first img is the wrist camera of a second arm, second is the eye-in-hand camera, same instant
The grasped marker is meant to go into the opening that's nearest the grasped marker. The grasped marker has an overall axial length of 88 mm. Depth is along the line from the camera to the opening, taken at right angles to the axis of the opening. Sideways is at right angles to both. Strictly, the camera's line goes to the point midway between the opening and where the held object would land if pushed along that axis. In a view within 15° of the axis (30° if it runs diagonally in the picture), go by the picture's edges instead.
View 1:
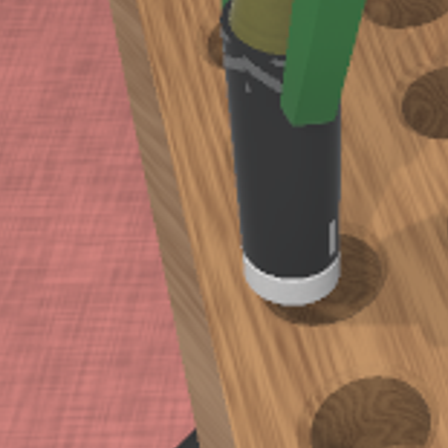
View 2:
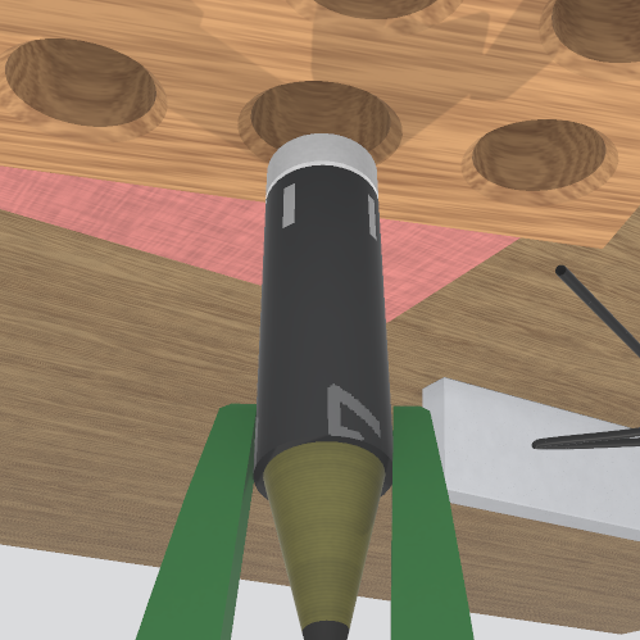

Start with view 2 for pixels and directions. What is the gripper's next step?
Swing the grasped marker's rear end 2.3 deg left and 15.5 deg farther from the camera, pivoting on its leading end. Move the grasped marker 6 mm closer to the camera. Then guide it straight in.
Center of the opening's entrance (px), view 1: (323, 271)
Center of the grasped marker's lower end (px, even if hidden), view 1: (292, 273)
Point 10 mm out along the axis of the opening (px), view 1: (309, 241)
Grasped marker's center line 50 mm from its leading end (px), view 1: (284, 73)
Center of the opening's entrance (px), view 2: (320, 131)
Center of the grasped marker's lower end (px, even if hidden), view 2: (322, 171)
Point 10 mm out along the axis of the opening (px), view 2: (317, 182)
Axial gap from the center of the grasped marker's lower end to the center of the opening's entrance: 4 mm
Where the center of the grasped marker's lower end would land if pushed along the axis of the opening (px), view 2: (323, 151)
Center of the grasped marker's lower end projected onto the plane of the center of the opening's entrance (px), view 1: (298, 285)
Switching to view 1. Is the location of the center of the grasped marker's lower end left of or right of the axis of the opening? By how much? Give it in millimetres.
Left, 6 mm
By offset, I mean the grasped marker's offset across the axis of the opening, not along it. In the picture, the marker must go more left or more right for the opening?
More right
